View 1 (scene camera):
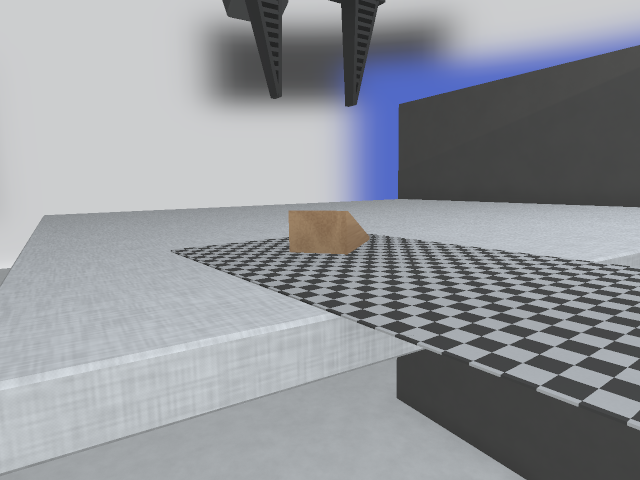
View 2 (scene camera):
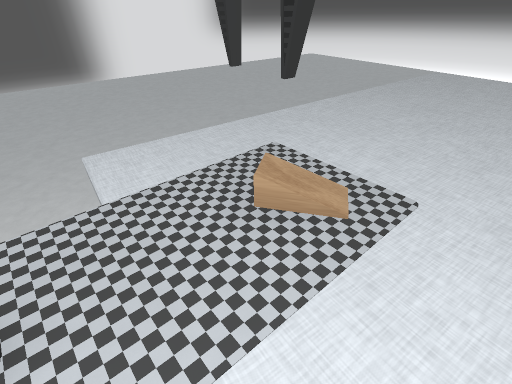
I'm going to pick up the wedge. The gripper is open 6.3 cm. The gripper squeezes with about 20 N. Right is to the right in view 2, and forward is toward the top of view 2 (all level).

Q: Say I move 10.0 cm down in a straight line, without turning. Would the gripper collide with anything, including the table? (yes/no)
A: yes
